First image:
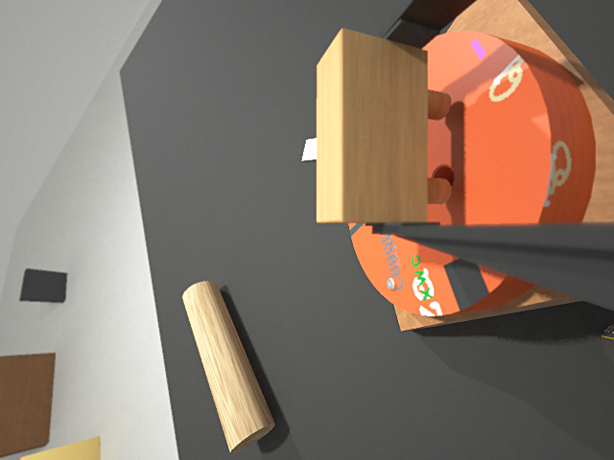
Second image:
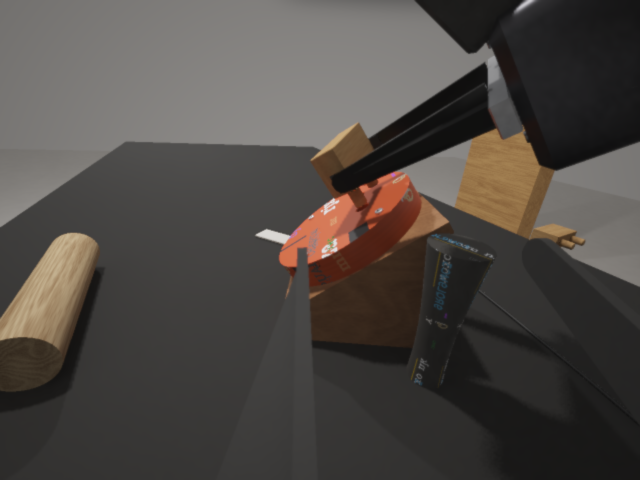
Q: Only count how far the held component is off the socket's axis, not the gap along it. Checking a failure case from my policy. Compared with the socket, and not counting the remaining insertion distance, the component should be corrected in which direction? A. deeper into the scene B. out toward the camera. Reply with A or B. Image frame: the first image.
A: A
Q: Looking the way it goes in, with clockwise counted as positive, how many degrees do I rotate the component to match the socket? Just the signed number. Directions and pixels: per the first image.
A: -26
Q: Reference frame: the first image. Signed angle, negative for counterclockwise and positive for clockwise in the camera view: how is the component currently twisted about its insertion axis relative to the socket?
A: 26°
